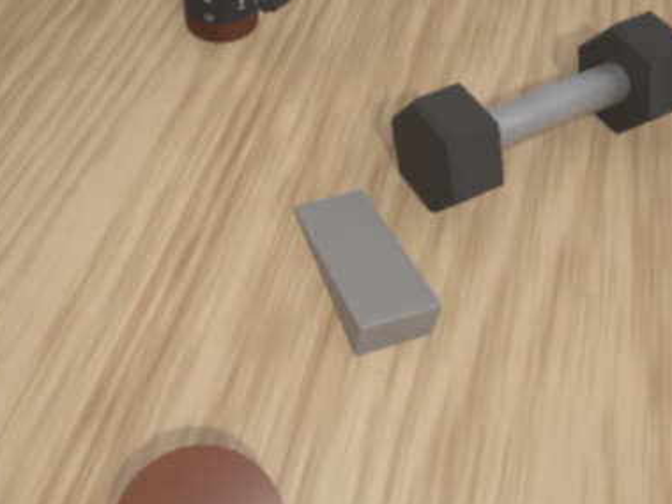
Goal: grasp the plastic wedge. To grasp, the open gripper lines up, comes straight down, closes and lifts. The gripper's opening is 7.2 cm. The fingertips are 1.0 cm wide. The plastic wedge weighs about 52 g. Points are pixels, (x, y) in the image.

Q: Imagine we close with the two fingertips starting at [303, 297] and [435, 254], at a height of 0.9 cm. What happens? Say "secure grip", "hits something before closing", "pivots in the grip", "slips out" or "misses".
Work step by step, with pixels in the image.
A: Way in: clear.
The fingers overlap it by 1.1 cm from their tips.
Width at the pads: 4.0 cm
Once gripped, the pads press on it head-on.
Weight: about 52 g
Center of mass: [369, 278], 0.1 cm horizontally from the middle of where it's gripped
The pads can hold that.
Answer: secure grip
